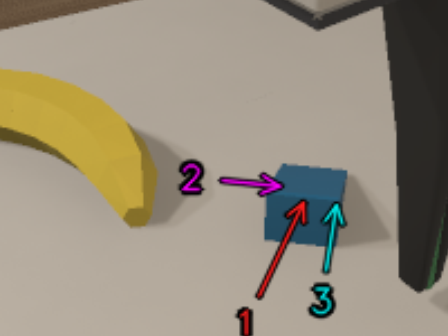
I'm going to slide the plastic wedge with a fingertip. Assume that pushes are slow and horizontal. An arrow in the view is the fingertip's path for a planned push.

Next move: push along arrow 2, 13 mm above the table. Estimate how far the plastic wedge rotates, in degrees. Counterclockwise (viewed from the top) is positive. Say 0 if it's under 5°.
0
